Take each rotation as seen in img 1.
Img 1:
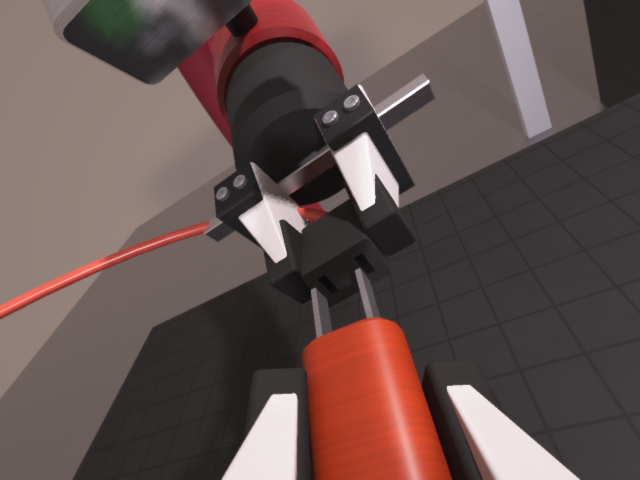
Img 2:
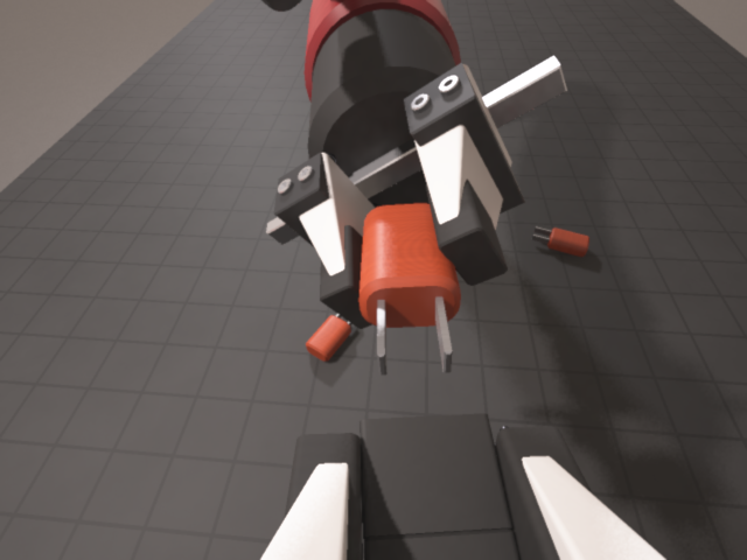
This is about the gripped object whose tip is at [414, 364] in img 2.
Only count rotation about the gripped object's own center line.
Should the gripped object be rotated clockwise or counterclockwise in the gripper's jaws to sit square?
Clockwise
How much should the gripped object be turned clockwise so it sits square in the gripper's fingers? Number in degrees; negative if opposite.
28
